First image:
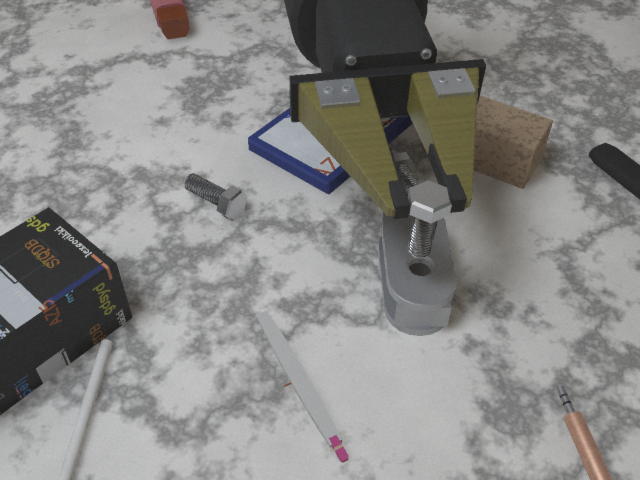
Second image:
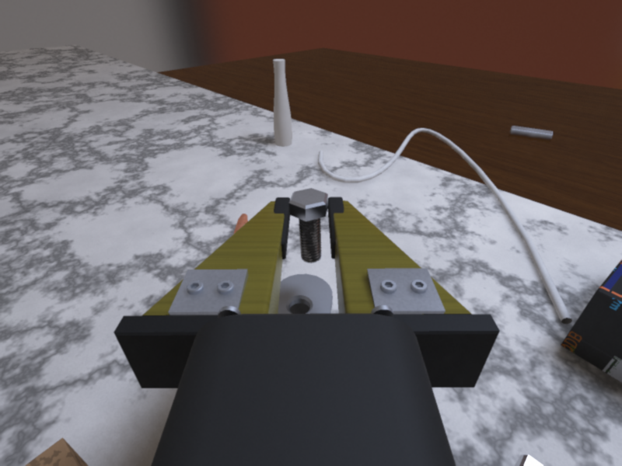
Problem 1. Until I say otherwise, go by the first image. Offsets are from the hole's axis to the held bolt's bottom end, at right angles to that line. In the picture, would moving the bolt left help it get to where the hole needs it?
No
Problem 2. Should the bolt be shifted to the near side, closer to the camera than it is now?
No
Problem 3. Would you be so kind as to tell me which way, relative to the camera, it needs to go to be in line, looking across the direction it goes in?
Away from the camera
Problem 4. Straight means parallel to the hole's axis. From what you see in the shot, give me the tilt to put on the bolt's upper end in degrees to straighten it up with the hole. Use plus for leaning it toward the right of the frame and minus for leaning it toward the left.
-1.9°
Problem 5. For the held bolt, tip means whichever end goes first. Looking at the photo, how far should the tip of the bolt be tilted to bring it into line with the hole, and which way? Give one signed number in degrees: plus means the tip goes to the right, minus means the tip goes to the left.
1.9°
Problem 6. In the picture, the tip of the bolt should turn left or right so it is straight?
right
